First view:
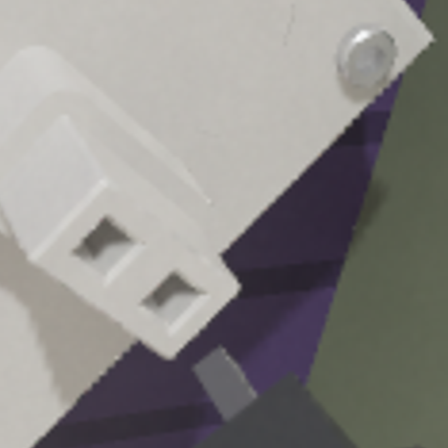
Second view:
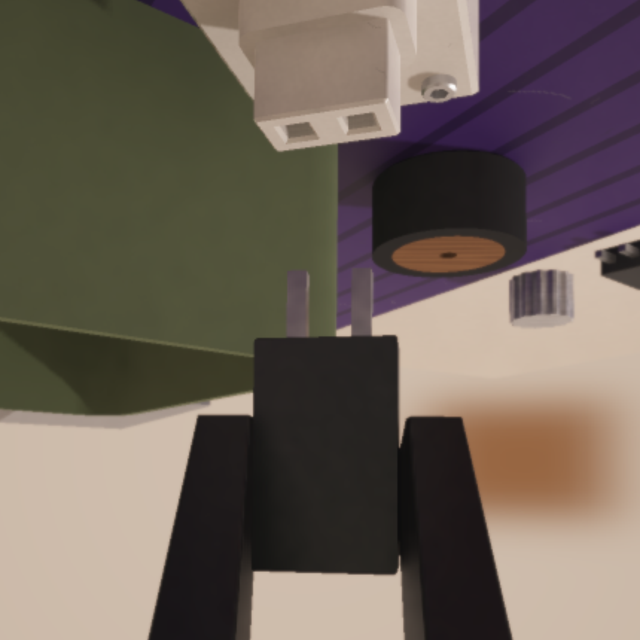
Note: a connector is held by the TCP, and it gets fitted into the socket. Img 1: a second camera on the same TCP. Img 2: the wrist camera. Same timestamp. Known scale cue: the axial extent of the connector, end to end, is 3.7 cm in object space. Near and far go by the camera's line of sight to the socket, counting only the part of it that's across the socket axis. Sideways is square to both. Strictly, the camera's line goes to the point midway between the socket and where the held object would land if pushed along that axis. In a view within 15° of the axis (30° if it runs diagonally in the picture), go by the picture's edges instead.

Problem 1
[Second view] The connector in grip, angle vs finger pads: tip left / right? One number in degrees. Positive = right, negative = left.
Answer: 0
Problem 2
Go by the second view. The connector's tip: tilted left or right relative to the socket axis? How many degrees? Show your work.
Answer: Tip at (330,272)
30 mm back along its center line: (328,514)
If it were straight, that would be at (328,514)
The difference has a component of 0.0 px left
At about 8.23 px/mm, that's 0.0 / 8.23 = 0.0 mm
Its rear end leans asin(0.0 / 30) = 0° that way
Final answer: 0 degrees
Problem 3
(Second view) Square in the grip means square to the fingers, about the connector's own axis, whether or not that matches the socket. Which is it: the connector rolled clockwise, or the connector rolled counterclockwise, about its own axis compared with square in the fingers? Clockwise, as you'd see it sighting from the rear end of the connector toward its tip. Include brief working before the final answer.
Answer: Across its tip, its midline runs from (289,273) to (372,270)
Square in the fingers, that would run from (288,271) to (371,272)
So it's rolled about 8° counterclockwise
Final answer: counterclockwise
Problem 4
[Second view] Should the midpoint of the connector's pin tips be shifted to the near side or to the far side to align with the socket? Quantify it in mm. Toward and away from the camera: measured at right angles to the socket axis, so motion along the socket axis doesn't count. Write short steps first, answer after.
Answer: The second view: tip at (330,272), socket at (327,128)
The first view: tip at (243,397), socket at (141,277)
Let g be the gap along the axis, d the offset away from the second view's camera, and s the offset to the right in the second view
s ≈ 0.4 mm
In the second view it looks 16.4 mm out along the axis: 0.89 g + 0.46 d = 16.4
In the first view it looks 1.7 mm across the axis (right is positive): 1.0 d - 0.03 s = 1.7
Solving: g = 17.5 mm, d = 1.7 mm
Final answer: 1.7 mm to the near side
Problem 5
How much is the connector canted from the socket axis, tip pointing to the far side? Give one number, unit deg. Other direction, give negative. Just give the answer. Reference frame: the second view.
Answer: 0
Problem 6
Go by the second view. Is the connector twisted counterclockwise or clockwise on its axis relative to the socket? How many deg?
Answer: 8 degrees clockwise
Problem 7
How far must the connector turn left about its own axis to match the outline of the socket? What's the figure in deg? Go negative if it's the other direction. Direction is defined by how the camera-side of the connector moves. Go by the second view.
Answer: 8
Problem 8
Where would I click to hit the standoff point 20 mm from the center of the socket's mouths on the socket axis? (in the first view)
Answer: (239,435)
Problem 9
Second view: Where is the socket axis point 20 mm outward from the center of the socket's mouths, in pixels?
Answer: (326,287)
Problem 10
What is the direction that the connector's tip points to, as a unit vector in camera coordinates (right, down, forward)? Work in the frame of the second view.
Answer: [0.01, -1.00, 0.07]
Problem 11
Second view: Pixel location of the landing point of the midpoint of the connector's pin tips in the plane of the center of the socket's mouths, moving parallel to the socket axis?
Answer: (331,135)
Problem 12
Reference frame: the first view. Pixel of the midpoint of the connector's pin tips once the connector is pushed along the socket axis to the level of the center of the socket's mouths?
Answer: (156,261)
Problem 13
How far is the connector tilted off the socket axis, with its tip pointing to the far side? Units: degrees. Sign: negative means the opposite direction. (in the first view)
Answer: 0
